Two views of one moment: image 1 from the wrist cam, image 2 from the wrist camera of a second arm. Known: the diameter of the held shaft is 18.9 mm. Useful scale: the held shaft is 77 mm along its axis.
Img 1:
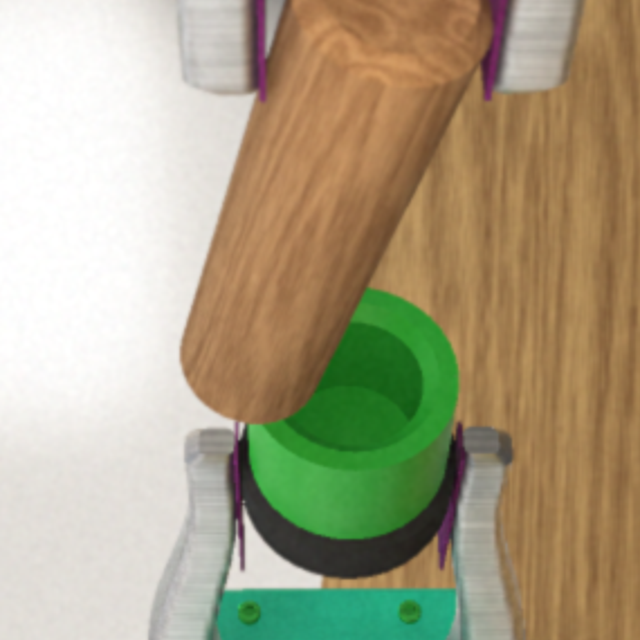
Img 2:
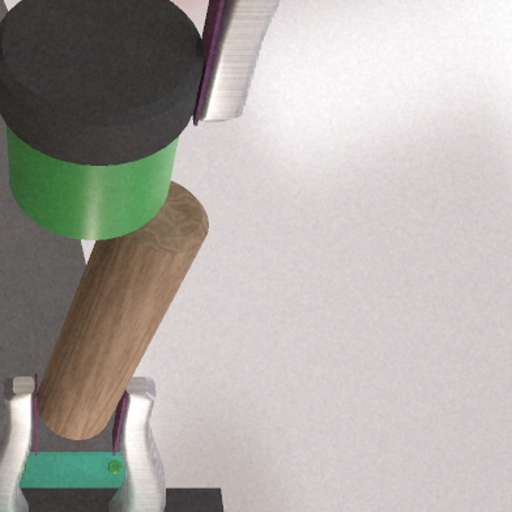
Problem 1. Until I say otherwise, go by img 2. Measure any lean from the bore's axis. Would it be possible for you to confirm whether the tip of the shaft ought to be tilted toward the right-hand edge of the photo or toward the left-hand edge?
It ought to be tilted toward the left-hand edge.
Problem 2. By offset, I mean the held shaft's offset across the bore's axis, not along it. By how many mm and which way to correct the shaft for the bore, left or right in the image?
14.3 mm left
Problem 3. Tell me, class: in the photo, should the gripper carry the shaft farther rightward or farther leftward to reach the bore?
It should carry it farther leftward.
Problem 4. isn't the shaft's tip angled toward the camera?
no
